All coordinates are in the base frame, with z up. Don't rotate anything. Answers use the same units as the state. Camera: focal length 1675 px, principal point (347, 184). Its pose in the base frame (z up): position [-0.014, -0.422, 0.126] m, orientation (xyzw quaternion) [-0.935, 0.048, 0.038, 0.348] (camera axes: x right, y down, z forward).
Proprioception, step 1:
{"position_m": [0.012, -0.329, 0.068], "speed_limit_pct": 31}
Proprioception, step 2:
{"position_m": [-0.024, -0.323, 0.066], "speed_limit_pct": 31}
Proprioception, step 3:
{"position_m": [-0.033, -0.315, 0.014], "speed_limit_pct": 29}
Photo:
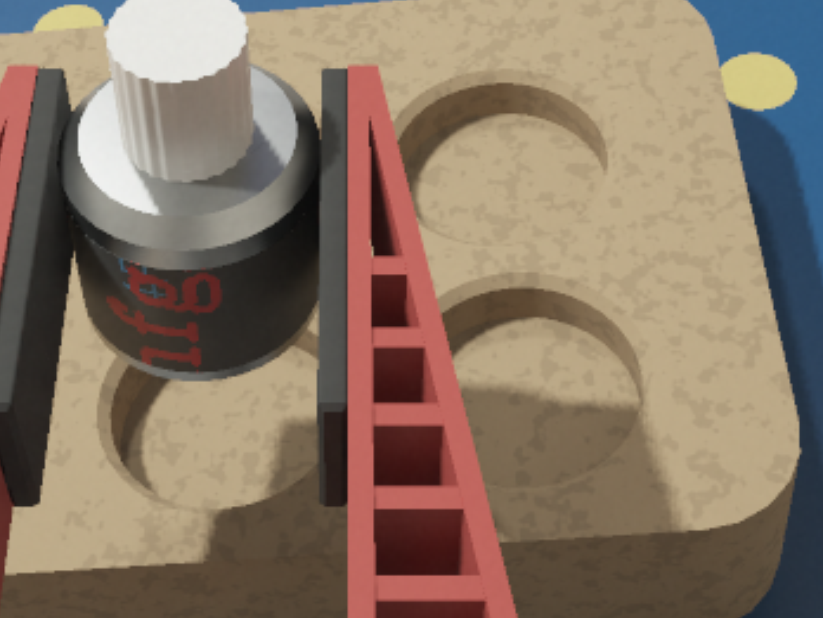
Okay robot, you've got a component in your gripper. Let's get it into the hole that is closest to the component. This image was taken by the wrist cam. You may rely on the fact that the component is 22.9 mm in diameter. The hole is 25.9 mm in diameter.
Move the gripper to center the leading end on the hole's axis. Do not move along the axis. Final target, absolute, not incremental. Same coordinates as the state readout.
[-0.035, -0.311, 0.014]

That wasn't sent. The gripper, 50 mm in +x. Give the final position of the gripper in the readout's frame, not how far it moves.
[0.017, -0.315, 0.014]
